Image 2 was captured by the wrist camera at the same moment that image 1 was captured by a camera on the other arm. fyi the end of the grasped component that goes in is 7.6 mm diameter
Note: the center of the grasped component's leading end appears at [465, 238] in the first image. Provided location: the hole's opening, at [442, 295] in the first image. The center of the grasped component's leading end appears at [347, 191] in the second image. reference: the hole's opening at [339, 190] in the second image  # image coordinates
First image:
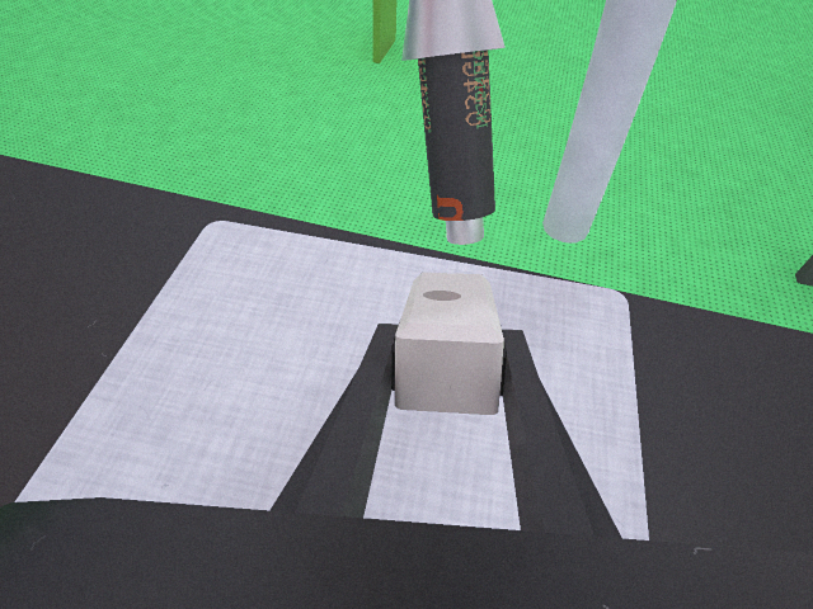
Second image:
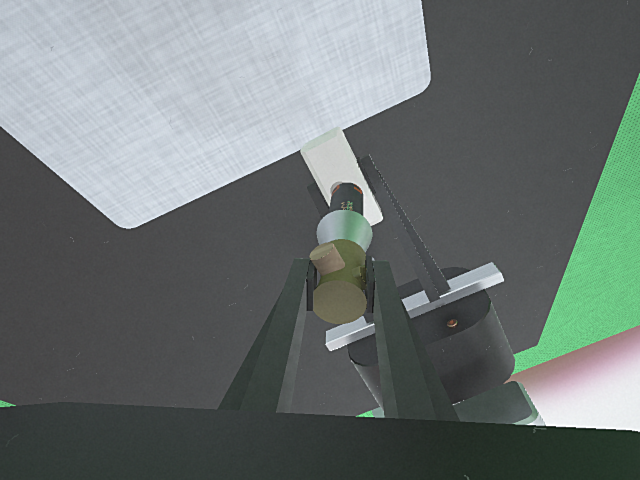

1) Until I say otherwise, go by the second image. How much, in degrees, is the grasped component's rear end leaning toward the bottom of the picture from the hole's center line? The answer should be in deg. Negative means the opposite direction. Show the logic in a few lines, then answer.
Tip at [347, 191]
50 mm back along its center line: [342, 260]
If it were straight, that would be at [348, 232]
The difference has a component of 29.3 px toward the bottom of the picture
At about 3.16 px/mm, that's 29.3 / 3.16 = 9.3 mm
Its rear end leans asin(9.3 / 50) = 11° that way, so its tip points toward the top of the picture
=> 11
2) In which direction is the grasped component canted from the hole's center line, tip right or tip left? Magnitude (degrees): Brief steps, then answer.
Tip at [347, 191]
50 mm back along its center line: [342, 260]
If it were straight, that would be at [348, 232]
The difference has a component of 5.9 px left
At about 3.4 px/mm, that's 5.9 / 3.4 = 1.7 mm
Its rear end leans asin(1.7 / 50) = 2° that way, so its tip points right
=> right, 2°
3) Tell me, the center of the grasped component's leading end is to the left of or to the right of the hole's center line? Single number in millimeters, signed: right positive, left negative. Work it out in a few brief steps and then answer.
Tip at [347, 191], hole at [339, 190]
Gap along the axis ≈ 12.0 mm
Pushed straight in, it lands at [347, 184]
Its miss has a component of 8.0 px right
Scale that way ≈ 2.32 px/mm
Offset = 8.0 / 2.32 = 3.4 mm
=> 3.4
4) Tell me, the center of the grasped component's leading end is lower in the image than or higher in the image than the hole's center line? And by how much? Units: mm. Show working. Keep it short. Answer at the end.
Tip at [347, 191], hole at [339, 190]
Gap along the axis ≈ 12.0 mm
Pushed straight in, it lands at [347, 184]
Its miss has a component of 6.4 px toward the top of the picture
Scale that way ≈ 2.28 px/mm
Offset = 6.4 / 2.28 = 2.8 mm
=> higher, 2.8 mm
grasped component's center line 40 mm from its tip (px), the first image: [450, 19]
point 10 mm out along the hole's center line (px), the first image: [443, 248]
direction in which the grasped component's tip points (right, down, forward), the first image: [0.11, 0.90, 0.41]
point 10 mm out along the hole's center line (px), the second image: [339, 196]
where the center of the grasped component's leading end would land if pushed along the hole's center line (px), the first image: [462, 295]
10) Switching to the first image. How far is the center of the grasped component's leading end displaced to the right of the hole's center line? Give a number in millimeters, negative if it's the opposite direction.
4.3
